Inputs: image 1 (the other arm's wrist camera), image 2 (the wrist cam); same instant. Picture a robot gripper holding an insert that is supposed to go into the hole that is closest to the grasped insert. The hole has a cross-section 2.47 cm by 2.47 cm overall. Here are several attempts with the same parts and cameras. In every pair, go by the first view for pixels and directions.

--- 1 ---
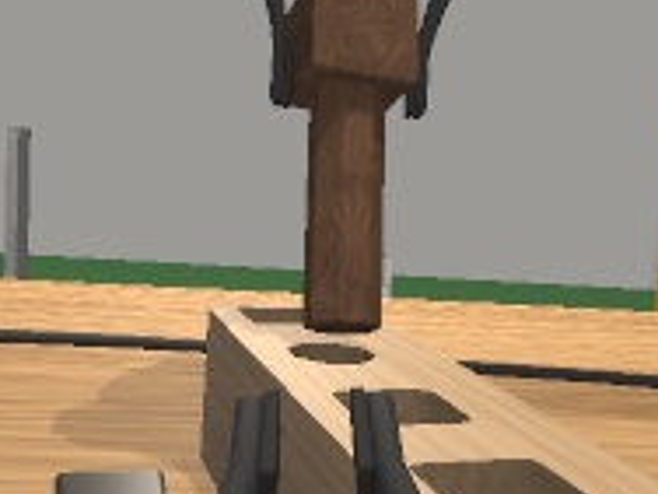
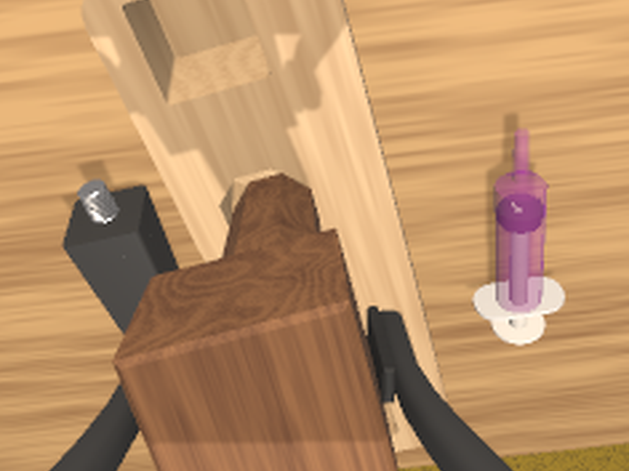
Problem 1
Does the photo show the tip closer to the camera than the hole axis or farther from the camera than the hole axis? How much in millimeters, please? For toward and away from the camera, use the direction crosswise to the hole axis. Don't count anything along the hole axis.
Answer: 3.2 mm farther

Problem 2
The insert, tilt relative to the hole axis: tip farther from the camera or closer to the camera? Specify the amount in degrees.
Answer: 20.9° closer

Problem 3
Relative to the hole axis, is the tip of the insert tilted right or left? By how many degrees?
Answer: 3.1° right

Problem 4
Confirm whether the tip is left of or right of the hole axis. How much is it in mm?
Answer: 2.5 mm right
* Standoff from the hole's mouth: 6.5 mm

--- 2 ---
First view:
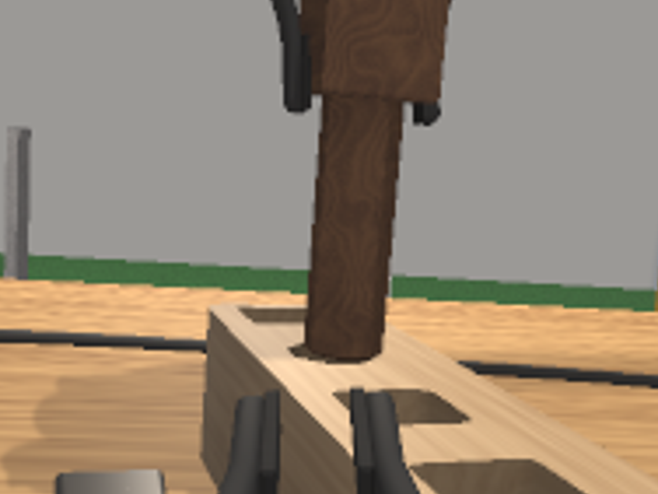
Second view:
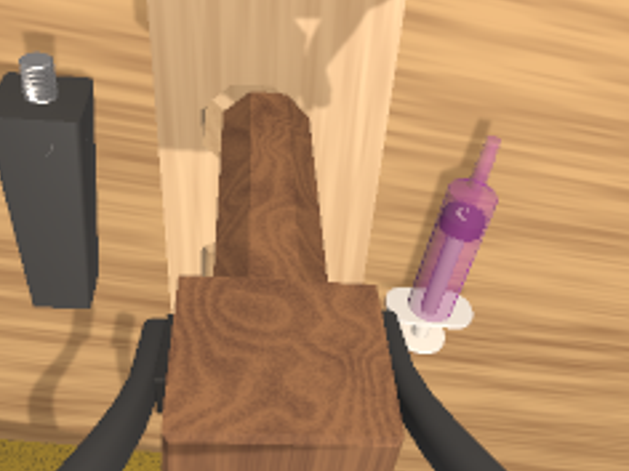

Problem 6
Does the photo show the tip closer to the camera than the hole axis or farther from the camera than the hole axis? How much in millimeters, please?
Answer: 1.6 mm farther

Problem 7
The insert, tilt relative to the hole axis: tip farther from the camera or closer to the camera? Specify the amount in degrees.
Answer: 0.0°

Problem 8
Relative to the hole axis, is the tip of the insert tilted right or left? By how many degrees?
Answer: 0.0°

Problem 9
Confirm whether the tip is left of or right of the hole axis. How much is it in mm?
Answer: 3.2 mm right
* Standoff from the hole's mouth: 0.2 mm

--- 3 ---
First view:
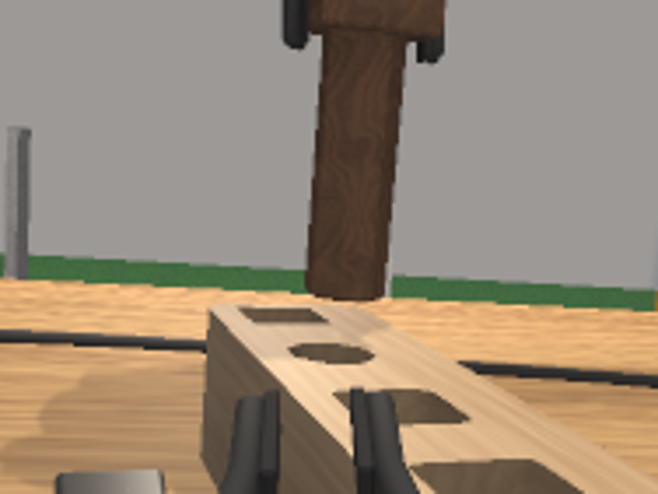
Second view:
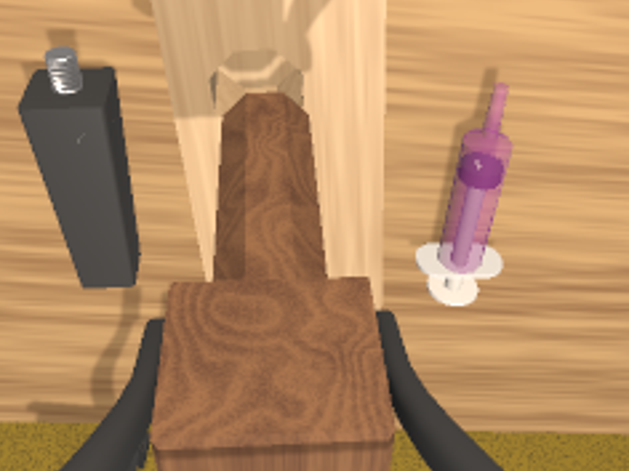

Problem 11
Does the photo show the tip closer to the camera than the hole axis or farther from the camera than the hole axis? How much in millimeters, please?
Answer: 0.1 mm closer

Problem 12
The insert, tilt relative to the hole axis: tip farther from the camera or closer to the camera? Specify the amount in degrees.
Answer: 0.0°

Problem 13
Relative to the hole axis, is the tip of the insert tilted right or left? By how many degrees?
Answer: 0.0°

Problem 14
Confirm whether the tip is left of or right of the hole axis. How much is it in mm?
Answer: 2.2 mm right
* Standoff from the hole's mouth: 17.2 mm
